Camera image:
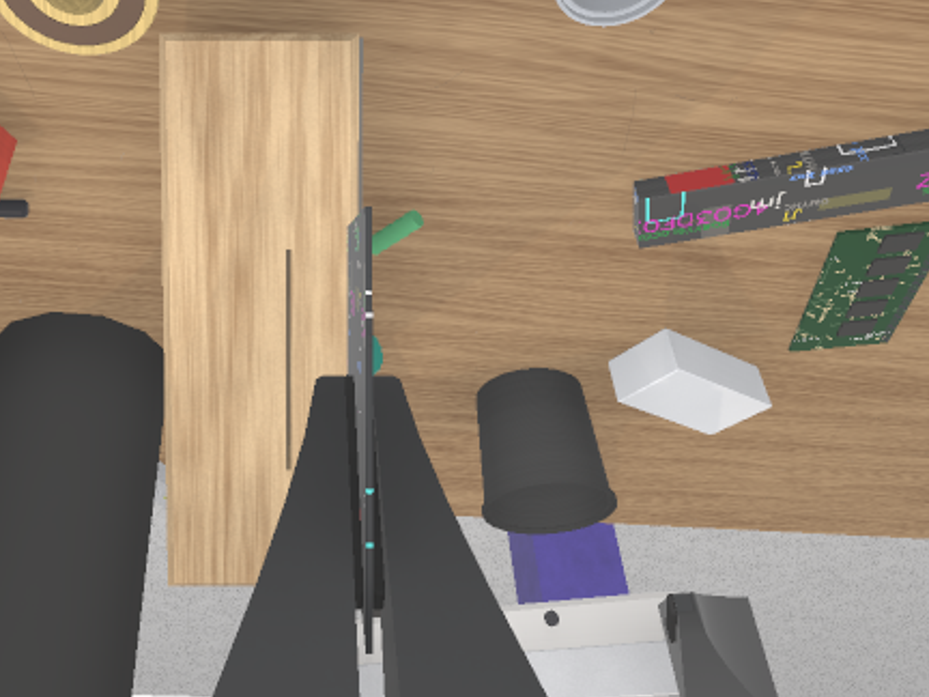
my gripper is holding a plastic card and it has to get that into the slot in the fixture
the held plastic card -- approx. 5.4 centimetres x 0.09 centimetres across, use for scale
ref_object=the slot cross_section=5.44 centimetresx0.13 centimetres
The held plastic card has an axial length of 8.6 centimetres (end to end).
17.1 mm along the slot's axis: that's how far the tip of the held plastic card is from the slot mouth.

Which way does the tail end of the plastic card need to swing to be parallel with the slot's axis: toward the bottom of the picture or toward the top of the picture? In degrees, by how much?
8° down

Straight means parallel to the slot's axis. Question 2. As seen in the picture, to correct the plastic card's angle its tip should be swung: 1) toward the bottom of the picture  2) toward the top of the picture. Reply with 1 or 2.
2

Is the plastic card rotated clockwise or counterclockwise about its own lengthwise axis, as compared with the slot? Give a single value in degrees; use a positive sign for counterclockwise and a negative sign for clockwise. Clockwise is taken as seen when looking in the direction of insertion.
0

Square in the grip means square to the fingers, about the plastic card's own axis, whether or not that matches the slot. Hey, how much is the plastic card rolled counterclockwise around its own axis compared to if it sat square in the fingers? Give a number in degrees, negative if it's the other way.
0

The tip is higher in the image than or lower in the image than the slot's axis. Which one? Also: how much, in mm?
7 mm higher

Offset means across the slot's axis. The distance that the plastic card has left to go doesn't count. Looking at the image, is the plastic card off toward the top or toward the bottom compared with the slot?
It's off toward the top of the image.

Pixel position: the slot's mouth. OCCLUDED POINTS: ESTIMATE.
(288, 361)

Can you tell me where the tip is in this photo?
(349, 348)

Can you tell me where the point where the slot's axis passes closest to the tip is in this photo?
(286, 381)

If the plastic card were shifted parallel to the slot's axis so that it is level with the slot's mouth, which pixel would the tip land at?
(346, 331)

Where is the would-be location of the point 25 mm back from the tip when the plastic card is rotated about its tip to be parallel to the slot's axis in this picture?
(354, 381)
